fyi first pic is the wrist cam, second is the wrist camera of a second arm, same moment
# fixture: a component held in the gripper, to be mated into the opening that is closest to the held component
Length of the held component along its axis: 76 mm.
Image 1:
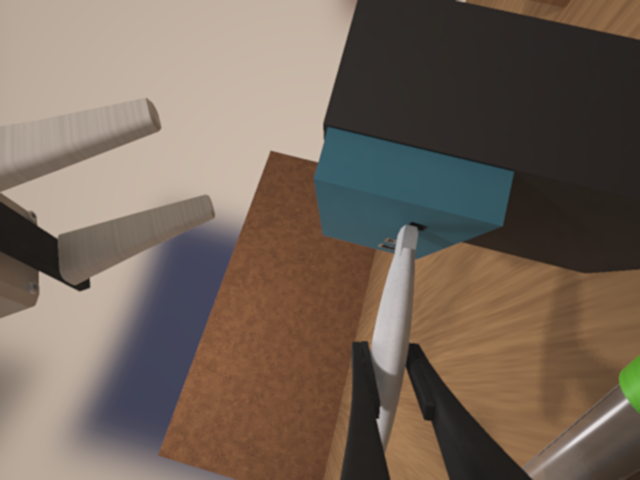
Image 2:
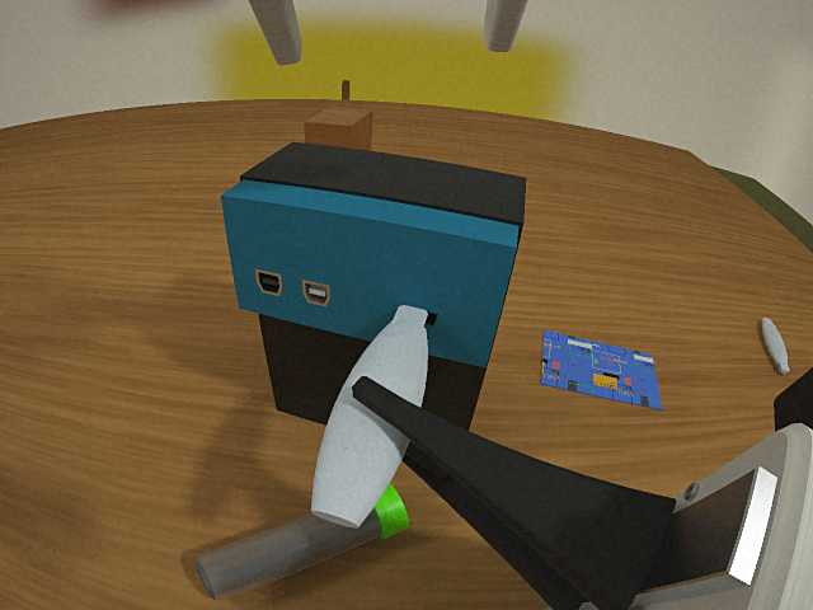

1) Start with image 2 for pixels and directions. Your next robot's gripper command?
Swing the component's back end 4° closer to the camera, pivoting on its tip. Shift the component 3 mm right and 1 mm farther from the camera. Then guide it straight in.

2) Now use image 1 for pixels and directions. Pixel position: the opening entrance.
[417, 226]

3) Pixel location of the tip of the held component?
[409, 227]

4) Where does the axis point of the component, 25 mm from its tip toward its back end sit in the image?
[396, 302]

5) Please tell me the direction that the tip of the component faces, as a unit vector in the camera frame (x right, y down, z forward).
[0.19, -0.97, 0.13]

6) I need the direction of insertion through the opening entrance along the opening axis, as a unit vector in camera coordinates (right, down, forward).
[0.26, -0.96, 0.12]

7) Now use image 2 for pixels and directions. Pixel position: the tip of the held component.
[414, 311]

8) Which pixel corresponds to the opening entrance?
[421, 317]

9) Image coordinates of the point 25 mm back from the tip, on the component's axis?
[393, 365]

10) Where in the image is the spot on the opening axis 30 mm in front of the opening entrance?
[398, 378]

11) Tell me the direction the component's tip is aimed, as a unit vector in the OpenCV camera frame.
[0.26, -0.63, 0.73]

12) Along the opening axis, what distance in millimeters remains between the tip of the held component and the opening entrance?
0 mm

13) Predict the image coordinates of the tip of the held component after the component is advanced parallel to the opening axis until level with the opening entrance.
[414, 310]

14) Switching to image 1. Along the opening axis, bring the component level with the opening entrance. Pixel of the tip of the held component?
[409, 226]
